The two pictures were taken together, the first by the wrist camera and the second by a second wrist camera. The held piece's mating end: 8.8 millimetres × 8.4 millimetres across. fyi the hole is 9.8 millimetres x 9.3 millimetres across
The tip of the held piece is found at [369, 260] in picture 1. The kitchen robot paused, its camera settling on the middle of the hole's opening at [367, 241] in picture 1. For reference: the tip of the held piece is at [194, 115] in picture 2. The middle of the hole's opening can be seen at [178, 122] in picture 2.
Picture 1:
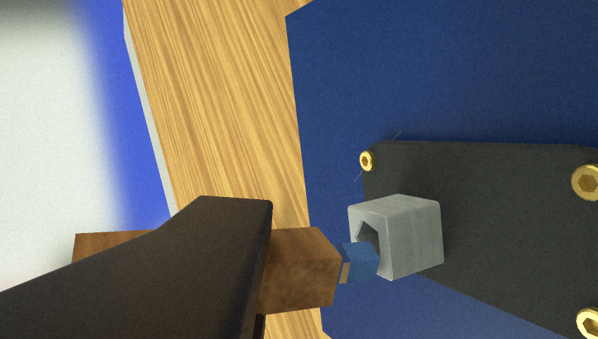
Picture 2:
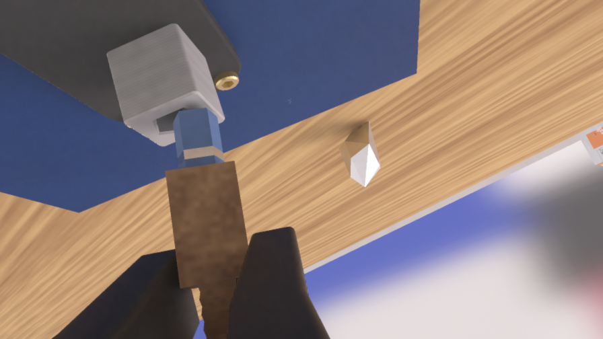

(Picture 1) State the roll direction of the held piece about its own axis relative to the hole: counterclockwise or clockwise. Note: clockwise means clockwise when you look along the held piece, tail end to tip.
clockwise
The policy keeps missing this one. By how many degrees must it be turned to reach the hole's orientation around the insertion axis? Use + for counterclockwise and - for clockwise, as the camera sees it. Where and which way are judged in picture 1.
18°
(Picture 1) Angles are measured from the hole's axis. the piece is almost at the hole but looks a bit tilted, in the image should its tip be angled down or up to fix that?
its tip should be angled up.
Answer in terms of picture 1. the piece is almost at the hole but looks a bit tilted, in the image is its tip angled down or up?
its tip is angled down.
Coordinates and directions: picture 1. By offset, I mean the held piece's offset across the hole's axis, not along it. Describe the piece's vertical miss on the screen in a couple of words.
Too far down
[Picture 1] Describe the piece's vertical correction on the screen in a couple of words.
Move it up
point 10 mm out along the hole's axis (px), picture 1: [332, 252]
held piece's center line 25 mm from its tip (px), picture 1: [270, 269]
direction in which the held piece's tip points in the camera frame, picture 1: [0.92, 0.00, 0.39]
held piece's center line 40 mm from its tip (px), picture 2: [224, 323]
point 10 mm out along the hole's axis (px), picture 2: [191, 166]
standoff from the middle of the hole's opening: 0.9 mm
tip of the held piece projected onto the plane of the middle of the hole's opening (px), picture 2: [193, 111]
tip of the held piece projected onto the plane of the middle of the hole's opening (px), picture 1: [373, 259]
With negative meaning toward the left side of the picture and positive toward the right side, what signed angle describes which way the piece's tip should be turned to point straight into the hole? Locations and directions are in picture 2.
-8°
